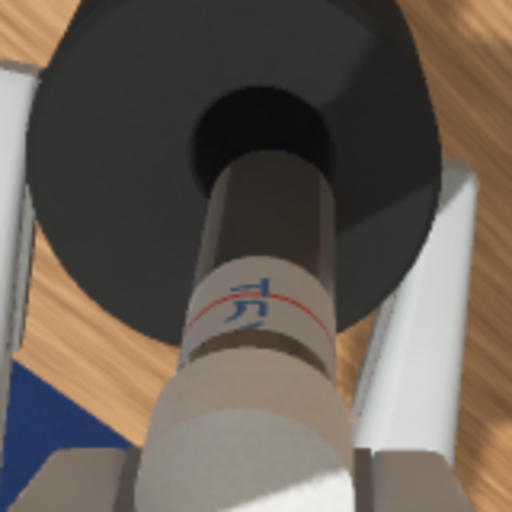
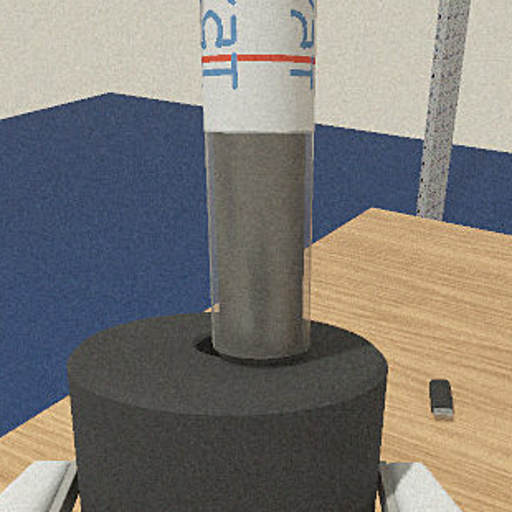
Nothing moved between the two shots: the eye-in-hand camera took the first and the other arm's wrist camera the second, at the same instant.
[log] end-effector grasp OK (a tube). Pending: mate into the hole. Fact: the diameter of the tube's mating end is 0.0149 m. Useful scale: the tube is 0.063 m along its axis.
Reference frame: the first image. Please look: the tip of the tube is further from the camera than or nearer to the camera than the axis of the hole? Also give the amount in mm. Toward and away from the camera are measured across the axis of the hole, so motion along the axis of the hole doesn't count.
6 mm further
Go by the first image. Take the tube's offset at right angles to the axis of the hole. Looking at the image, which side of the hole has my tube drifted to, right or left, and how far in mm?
Right, 1 mm
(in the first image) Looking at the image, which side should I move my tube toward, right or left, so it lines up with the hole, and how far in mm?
Left, 1 mm
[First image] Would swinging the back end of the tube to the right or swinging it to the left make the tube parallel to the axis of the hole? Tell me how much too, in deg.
1.5° right
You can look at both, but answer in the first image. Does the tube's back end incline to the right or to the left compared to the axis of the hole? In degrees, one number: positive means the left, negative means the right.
1.5
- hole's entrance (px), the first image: (262, 155)
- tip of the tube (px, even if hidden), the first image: (272, 206)
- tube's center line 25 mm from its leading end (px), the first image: (264, 297)
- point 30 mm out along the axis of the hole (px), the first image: (257, 259)
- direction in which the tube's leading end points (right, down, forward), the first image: [-0.04, -0.51, 0.86]
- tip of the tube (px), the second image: (261, 349)
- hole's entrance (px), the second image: (246, 343)
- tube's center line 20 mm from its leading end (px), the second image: (260, 215)
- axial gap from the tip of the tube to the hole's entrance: 1 mm
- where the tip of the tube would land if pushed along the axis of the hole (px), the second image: (261, 354)
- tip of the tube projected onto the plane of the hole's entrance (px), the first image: (272, 204)
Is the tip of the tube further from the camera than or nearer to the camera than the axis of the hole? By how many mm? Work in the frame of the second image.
6 mm nearer
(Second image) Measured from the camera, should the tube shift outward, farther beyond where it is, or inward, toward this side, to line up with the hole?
Outward
